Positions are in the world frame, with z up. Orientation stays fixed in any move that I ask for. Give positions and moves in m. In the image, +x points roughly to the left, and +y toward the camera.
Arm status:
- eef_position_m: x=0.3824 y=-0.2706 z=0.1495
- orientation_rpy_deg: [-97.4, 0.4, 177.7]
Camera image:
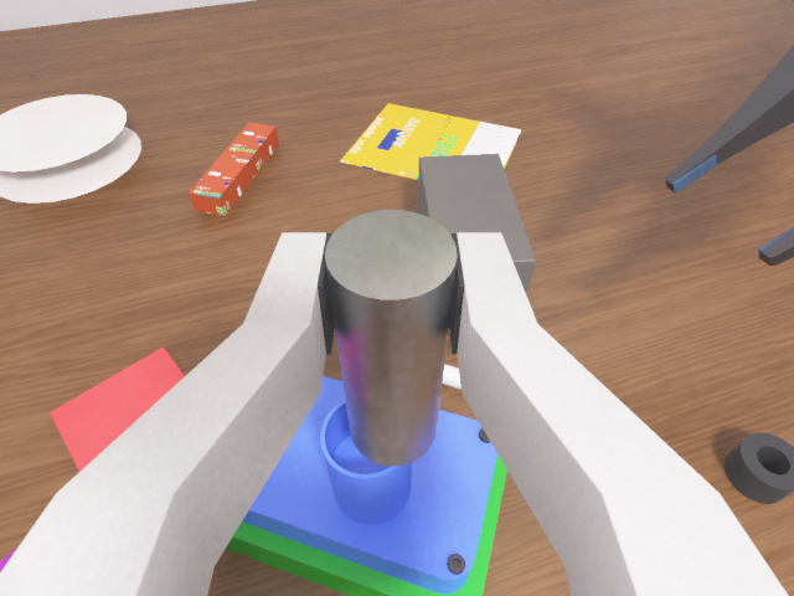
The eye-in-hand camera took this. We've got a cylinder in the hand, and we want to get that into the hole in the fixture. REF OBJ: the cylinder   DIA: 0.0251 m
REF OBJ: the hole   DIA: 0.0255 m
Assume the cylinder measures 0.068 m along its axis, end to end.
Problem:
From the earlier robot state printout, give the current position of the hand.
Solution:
x=0.3824 y=-0.2706 z=0.1495

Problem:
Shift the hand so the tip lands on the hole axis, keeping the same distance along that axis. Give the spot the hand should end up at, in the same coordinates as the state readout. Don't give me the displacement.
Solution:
x=0.3905 y=-0.2728 z=0.1495
